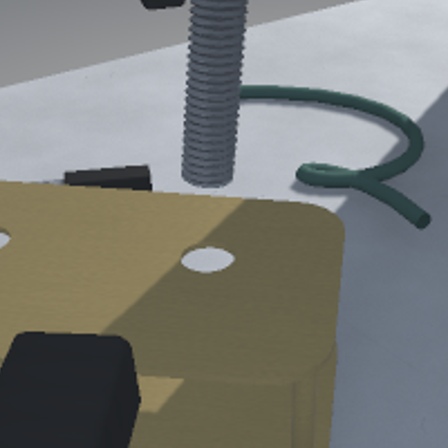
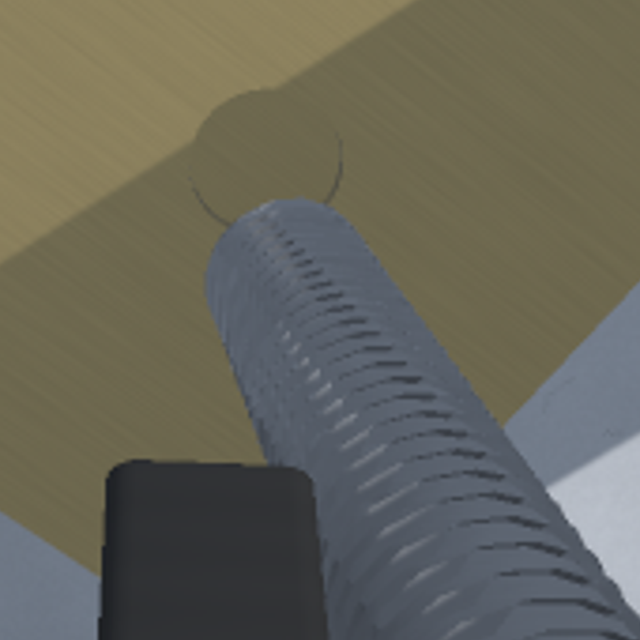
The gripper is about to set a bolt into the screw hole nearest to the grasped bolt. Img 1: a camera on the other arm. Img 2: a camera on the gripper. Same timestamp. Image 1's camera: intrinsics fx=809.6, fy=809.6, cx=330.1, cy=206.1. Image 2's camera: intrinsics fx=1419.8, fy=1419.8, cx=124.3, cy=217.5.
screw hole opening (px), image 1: [207, 256]
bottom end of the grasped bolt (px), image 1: [207, 177]
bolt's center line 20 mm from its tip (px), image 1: [213, 93]
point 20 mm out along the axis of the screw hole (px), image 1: [205, 183]
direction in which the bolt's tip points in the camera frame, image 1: [-0.13, 0.88, 0.45]
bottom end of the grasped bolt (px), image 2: [286, 276]
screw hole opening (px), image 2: [265, 163]
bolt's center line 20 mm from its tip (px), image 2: [352, 401]
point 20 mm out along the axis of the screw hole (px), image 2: [287, 241]
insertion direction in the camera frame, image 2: [0.02, -0.31, 0.95]
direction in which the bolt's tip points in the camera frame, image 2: [-0.08, -0.32, 0.95]
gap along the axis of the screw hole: 22.4 mm
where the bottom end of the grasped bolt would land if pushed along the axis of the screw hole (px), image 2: [262, 183]
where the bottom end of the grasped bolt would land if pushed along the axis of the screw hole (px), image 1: [210, 260]

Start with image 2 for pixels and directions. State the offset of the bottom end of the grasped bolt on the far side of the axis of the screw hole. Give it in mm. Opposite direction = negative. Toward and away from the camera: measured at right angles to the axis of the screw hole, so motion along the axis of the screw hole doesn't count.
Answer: 1.6

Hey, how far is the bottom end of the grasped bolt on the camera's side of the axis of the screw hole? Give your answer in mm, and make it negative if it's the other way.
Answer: -1.6

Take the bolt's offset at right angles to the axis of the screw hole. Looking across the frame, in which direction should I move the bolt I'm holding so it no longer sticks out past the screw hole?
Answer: To the right.

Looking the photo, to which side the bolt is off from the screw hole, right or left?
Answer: Left

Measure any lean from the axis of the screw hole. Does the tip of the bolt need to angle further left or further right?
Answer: Further right

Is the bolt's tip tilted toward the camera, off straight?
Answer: Yes.

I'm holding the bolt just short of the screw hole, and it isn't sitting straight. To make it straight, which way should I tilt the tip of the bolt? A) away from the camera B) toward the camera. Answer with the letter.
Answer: A
